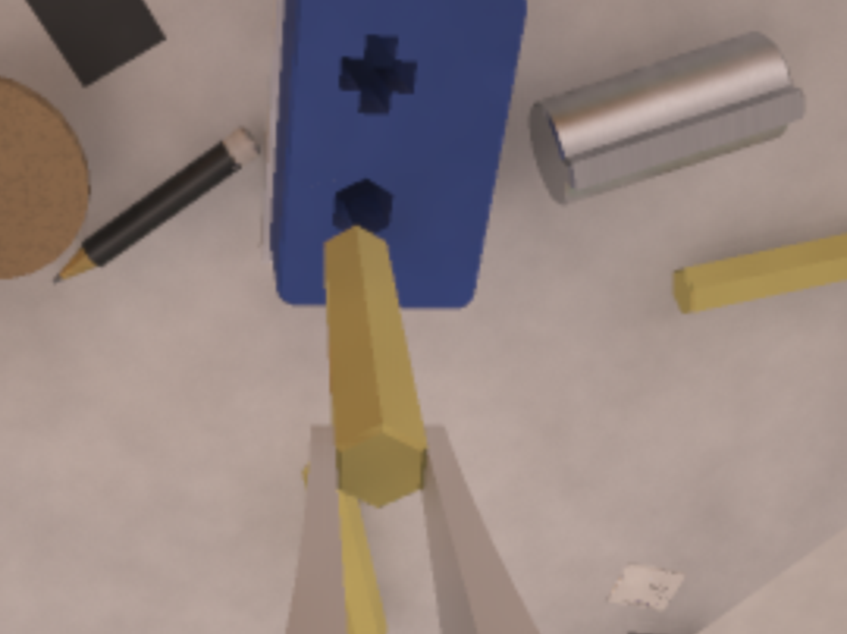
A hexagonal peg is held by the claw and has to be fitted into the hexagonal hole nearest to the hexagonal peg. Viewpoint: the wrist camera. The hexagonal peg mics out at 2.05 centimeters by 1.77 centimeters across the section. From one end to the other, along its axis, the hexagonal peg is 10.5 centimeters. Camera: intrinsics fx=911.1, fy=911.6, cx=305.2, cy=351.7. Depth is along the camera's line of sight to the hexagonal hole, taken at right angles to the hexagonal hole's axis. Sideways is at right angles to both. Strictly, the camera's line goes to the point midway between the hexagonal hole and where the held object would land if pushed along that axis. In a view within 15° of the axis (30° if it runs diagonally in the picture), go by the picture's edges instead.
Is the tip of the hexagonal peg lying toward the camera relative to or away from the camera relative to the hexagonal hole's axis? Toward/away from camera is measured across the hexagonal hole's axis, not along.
Away

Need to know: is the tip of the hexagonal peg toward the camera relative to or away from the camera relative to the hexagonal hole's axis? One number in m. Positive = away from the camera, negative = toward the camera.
+0.006

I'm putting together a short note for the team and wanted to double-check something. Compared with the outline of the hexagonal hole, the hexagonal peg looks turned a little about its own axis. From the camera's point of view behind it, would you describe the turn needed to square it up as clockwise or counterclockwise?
Clockwise

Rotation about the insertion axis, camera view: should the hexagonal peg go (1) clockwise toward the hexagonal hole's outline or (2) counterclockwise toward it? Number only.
1

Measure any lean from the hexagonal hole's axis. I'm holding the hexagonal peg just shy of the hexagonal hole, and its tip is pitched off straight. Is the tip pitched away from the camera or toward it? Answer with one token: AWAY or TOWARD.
AWAY

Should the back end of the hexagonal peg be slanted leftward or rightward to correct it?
It should be slanted rightward.

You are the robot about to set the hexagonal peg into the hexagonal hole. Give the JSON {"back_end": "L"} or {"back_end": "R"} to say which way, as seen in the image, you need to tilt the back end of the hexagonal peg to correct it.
{"back_end": "R"}

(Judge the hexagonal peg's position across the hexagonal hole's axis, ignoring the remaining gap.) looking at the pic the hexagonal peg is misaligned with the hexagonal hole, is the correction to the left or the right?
to the right
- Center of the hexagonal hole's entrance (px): x=362, y=209
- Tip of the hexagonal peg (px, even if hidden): x=354, y=256
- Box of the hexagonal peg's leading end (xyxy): [328, 230, 381, 282]
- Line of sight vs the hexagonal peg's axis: 23°
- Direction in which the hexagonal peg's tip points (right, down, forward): [0.00, -0.48, 0.88]
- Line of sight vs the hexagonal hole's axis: 23°
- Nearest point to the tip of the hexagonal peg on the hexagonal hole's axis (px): x=371, y=231
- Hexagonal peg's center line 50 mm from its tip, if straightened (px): x=383, y=337
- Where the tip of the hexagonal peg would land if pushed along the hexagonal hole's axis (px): x=347, y=234
